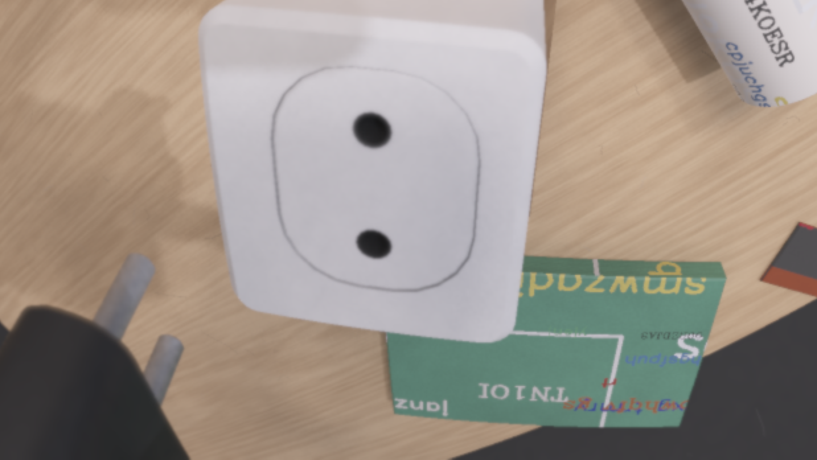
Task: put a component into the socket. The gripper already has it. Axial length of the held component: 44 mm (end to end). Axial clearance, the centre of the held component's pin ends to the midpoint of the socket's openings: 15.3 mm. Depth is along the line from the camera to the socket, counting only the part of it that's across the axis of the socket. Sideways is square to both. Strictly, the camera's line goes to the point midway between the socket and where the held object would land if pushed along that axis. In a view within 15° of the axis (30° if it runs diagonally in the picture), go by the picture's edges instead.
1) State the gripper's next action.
Swing the component's tail end 6° left and 9° closer to the camera, pivoting on its leading end. Roll it 4° counterclockwise, as seen from its tail end. Move the component 19 mm right and 27 mm closer to the camera. Then guide it straight in.

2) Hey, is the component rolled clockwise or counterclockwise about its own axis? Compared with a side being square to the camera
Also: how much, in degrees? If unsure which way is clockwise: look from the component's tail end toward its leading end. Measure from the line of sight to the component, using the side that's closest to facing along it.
28° counterclockwise

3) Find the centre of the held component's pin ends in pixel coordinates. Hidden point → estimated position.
(158, 304)

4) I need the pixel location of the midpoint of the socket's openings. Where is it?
(372, 190)

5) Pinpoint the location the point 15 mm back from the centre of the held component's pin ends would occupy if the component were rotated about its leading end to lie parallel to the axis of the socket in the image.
(111, 376)

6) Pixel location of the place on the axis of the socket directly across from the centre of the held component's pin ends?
(346, 256)

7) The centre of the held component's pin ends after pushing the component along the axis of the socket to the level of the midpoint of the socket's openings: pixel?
(198, 243)
